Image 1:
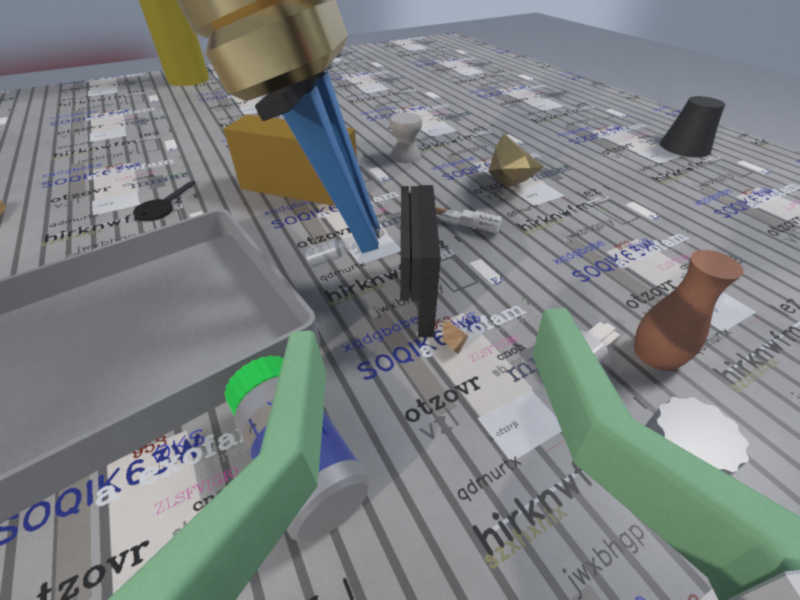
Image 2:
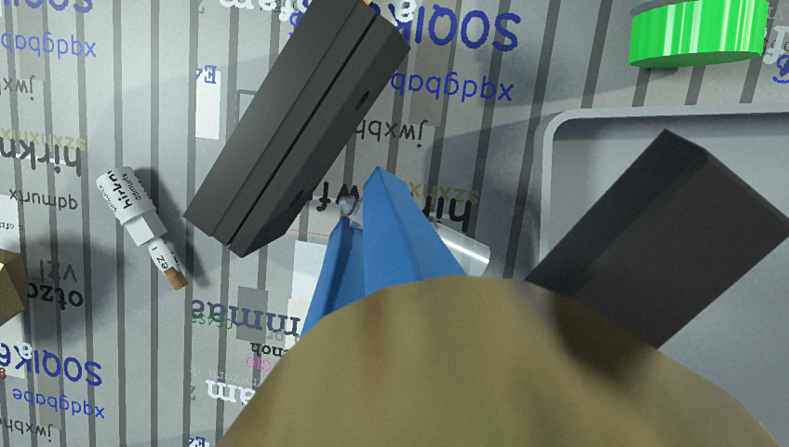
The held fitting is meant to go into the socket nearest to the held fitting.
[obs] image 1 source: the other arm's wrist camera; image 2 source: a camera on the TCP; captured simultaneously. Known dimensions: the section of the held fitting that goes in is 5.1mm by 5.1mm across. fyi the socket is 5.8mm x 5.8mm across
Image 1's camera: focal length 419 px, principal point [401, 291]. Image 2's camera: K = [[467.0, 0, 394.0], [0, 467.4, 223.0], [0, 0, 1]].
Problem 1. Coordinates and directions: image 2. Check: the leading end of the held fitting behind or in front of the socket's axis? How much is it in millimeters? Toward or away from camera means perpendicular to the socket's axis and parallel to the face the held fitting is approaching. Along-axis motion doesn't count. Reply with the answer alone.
behind, 1 mm
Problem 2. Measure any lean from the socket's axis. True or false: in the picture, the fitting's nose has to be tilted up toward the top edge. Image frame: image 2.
True
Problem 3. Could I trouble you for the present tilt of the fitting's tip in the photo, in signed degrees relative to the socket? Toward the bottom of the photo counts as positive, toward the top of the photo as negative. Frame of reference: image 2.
+13°
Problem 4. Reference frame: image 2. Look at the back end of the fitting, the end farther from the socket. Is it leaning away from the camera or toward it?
Away
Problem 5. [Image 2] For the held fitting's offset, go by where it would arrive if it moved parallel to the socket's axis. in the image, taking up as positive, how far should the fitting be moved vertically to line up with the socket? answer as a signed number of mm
-7 mm
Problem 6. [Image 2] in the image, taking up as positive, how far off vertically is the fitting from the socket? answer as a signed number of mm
+7 mm
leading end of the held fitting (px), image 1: [383, 231]
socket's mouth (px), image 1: [400, 221]
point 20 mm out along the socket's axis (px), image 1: [365, 221]
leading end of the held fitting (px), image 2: [339, 200]
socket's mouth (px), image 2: [296, 198]
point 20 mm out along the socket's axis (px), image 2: [355, 243]
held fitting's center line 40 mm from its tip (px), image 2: [462, 257]
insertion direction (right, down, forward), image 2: [-0.80, -0.60, 0.01]
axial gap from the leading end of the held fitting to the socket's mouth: 10 mm
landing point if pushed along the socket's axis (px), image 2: [312, 179]
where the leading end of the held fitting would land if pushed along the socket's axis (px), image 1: [400, 231]
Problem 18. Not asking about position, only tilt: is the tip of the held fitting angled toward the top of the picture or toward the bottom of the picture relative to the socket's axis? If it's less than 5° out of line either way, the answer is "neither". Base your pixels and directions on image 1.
up
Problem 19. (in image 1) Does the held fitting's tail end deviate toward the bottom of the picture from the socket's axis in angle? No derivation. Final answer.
yes
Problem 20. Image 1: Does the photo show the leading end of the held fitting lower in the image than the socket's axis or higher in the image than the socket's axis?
lower
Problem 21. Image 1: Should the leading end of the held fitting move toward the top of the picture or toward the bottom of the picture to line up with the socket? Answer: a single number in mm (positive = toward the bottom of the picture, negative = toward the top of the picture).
-6
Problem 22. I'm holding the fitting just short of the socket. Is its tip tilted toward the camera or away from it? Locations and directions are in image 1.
Toward the camera.
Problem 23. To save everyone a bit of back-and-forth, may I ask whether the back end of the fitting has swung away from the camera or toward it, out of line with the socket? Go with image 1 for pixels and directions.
Away
